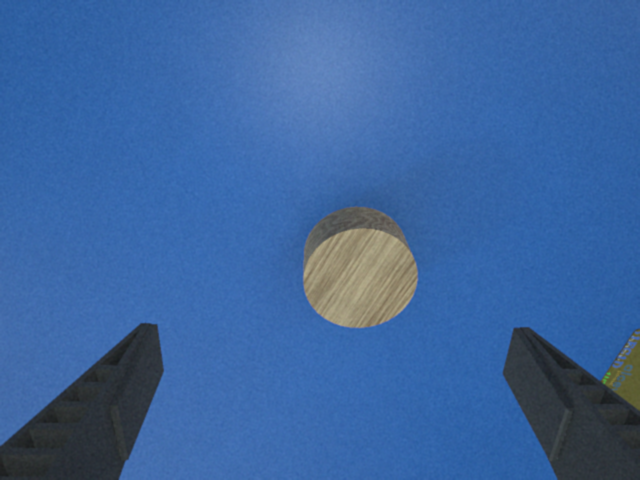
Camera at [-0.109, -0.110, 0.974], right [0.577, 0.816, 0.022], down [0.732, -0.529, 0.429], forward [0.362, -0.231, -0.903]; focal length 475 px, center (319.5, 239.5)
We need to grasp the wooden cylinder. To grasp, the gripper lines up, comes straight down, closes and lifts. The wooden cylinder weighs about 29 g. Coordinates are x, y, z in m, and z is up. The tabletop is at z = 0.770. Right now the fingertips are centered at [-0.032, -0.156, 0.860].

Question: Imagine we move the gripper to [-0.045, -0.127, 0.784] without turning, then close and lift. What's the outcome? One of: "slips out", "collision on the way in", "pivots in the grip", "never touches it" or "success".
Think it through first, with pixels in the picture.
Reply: Open fingertips: [241, 178] and [487, 183]
Their height above the table: 0.014 m
Way in: clear.
Between the pads: nothing. They close 0.008 m to the side of it.
Answer: never touches it
